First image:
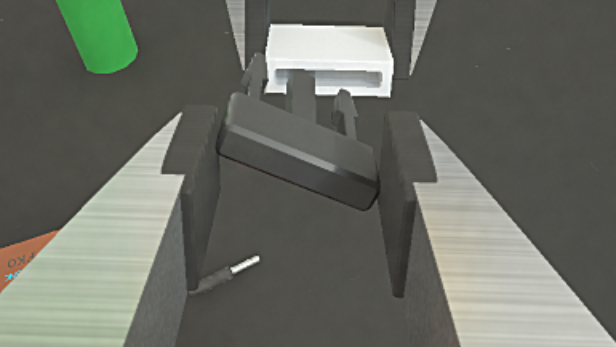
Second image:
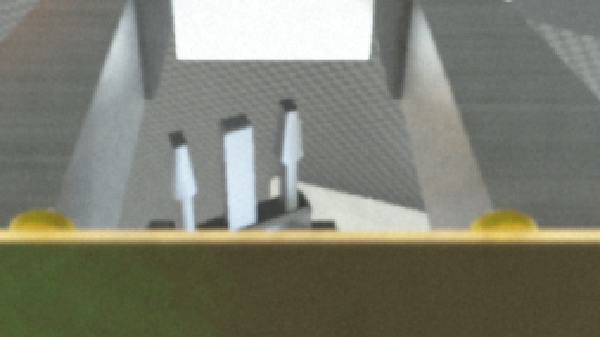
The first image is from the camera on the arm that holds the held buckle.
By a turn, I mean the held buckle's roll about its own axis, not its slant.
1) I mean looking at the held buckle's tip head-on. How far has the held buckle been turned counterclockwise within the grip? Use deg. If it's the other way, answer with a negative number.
23
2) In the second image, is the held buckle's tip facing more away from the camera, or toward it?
toward
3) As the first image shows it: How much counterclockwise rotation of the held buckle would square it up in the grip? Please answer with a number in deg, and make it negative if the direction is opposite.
23
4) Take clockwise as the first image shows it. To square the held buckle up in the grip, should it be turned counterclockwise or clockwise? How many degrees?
counterclockwise, 23°
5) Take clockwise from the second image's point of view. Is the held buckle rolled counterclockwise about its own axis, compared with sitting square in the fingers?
yes
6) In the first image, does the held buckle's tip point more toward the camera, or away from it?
away
